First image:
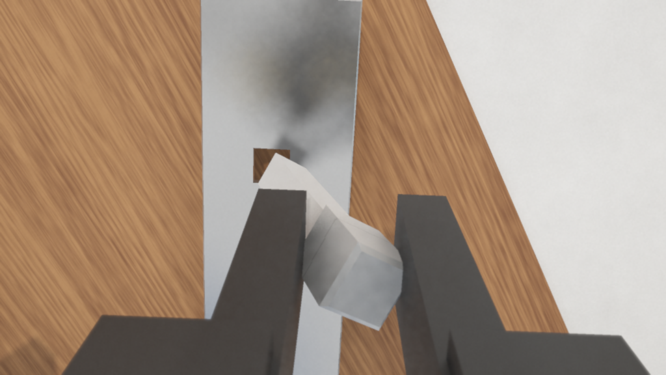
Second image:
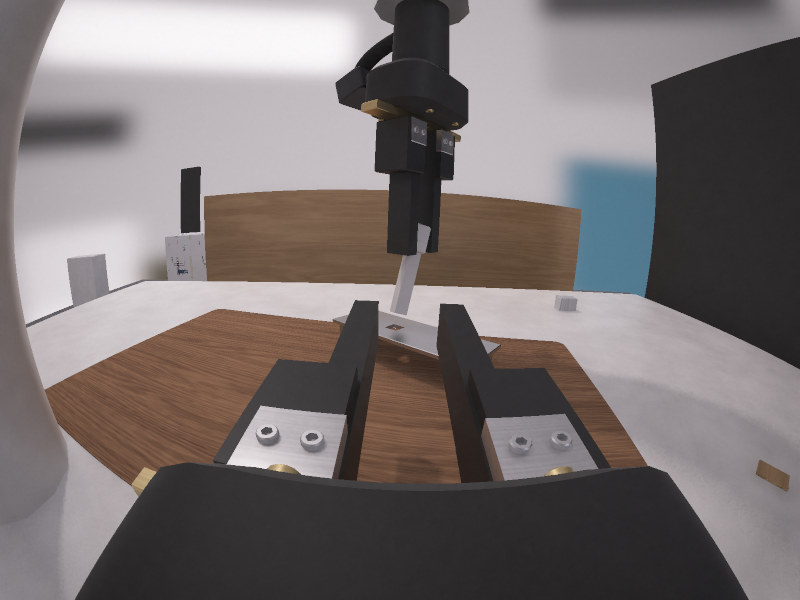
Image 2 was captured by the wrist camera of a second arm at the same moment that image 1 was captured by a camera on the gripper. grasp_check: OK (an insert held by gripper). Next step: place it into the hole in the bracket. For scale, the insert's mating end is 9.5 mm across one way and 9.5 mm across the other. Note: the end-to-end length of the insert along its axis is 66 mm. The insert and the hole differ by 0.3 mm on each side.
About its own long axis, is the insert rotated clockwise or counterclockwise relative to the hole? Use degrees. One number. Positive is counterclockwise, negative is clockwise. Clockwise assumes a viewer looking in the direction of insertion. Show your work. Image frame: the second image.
Across its tip, its midline runs from (392, 312) to (403, 314)
Matched to the hole, that would run from (394, 312) to (401, 314)
So it's rolled about 29° clockwise
So: -29
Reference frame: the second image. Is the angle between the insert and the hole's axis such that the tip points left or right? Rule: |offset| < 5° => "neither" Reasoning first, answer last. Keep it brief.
Tip at (398, 313)
50 mm back along its center line: (414, 245)
If it were straight, that would be at (400, 243)
The difference has a component of 14.1 px right
At about 1.42 px/mm, that's 14.1 / 1.42 = 9.9 mm
Its rear end leans asin(9.9 / 50) = 11° that way, so its tip points left
So: Left
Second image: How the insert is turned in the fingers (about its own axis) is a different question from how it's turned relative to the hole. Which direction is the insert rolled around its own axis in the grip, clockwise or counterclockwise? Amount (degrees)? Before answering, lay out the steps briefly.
Across its tip, its midline runs from (392, 312) to (403, 314)
Square in the fingers, that would run from (394, 312) to (401, 313)
So it's rolled about 30° clockwise
So: 30° clockwise
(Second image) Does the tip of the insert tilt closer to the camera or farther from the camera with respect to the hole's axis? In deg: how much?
14° closer
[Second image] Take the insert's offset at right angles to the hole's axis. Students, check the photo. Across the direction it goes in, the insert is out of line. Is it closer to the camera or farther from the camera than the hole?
Farther
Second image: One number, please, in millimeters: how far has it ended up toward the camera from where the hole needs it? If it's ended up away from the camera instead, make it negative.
-3.1 mm
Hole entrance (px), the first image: (271, 166)
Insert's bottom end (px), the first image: (282, 175)
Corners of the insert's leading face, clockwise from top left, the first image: (275, 152), (305, 168), (288, 198), (257, 183)
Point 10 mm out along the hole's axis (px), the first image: (267, 177)
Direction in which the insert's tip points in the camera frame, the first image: [-0.31, -0.32, 0.90]
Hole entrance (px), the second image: (394, 327)
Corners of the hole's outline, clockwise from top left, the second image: (384, 327), (393, 324), (404, 327), (395, 330)
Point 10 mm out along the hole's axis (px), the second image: (395, 314)
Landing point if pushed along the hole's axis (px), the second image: (397, 326)
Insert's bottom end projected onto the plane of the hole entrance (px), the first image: (284, 165)
